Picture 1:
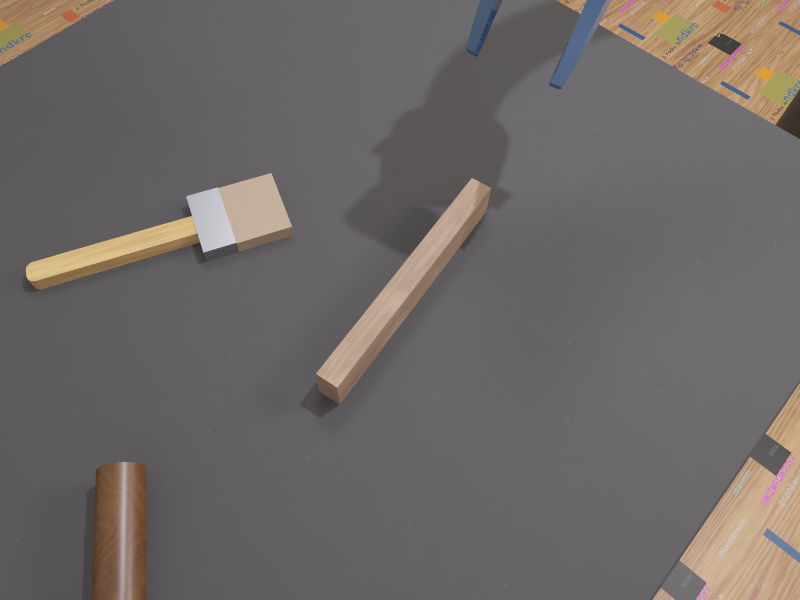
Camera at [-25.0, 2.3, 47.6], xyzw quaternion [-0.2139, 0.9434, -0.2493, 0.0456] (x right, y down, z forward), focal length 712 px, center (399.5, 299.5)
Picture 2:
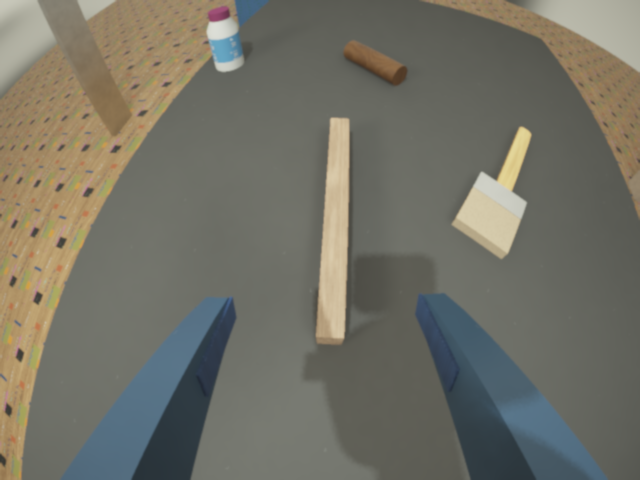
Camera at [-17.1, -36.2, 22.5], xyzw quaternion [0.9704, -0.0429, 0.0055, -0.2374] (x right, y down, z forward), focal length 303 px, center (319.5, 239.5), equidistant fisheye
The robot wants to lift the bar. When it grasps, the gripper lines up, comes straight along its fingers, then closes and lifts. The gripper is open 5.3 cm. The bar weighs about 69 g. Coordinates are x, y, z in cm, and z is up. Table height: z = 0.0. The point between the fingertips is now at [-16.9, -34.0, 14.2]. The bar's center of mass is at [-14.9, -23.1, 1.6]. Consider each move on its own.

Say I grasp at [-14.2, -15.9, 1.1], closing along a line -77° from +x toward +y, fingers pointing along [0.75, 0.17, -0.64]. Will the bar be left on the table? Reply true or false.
true

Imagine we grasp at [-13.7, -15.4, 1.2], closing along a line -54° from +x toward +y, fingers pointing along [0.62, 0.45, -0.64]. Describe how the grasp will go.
A finger hits the bar on the way in.

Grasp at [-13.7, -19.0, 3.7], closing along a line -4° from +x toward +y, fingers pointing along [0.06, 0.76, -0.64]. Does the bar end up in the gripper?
No.

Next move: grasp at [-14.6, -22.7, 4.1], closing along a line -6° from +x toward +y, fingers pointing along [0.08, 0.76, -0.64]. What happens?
The fingers miss it, and close on air.

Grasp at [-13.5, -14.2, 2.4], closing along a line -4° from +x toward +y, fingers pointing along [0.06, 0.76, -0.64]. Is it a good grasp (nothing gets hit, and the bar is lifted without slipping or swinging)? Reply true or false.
true

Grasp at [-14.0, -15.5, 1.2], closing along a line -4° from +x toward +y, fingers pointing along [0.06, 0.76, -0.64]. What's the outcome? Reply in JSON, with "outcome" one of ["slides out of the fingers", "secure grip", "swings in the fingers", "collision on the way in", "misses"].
{"outcome": "secure grip"}

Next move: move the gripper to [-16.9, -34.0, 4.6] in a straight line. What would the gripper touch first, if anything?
Nothing

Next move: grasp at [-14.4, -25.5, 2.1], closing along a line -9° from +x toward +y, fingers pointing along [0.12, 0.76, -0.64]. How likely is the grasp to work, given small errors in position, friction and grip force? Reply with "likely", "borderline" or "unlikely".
likely

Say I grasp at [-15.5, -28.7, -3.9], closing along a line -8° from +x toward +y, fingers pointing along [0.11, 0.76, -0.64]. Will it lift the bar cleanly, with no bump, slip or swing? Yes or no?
No
